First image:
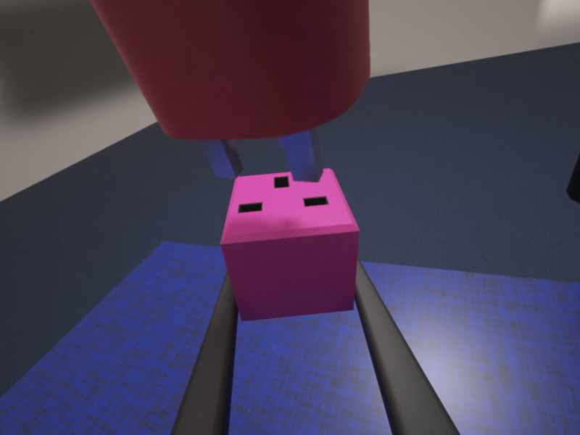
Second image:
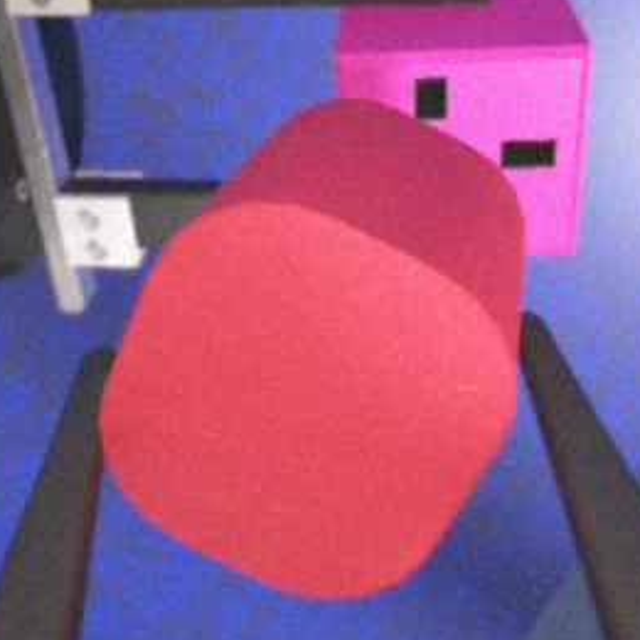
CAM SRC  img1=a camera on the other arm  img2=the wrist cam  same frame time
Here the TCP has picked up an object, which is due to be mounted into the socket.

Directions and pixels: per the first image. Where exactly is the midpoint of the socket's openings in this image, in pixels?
(282, 191)
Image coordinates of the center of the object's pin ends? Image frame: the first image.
(281, 155)
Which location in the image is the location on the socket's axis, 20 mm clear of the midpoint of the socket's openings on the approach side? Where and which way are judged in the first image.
(276, 136)
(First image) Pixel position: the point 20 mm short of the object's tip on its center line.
(260, 77)
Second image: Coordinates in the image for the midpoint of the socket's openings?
(485, 155)
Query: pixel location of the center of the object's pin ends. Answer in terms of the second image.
(381, 221)
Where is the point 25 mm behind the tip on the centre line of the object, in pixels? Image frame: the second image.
(352, 287)
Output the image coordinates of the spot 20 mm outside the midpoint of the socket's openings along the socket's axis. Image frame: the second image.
(495, 211)
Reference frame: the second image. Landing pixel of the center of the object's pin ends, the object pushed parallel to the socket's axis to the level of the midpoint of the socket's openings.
(382, 164)
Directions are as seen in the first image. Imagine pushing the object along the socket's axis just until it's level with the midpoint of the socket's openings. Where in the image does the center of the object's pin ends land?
(287, 218)
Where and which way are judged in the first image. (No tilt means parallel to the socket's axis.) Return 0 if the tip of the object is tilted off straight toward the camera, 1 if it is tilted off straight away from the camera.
1
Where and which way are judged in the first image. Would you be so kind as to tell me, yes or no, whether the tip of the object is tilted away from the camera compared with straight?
Yes
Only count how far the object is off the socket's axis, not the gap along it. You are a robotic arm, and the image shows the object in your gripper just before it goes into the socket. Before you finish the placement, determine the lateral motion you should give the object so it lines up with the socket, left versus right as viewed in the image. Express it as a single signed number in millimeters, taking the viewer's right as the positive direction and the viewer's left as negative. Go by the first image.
-1.0 mm
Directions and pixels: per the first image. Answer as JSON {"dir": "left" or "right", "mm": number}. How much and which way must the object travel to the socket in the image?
{"dir": "left", "mm": 1.0}
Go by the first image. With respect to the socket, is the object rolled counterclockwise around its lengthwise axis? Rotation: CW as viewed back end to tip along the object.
no
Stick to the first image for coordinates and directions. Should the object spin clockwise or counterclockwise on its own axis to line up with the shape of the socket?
counterclockwise
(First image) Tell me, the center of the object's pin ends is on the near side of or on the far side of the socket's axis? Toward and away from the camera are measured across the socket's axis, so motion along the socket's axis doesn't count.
near side
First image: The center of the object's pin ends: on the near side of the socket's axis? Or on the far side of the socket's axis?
near side
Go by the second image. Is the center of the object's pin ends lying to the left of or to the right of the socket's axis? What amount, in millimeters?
18.2 mm left
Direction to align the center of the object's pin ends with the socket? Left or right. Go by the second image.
right
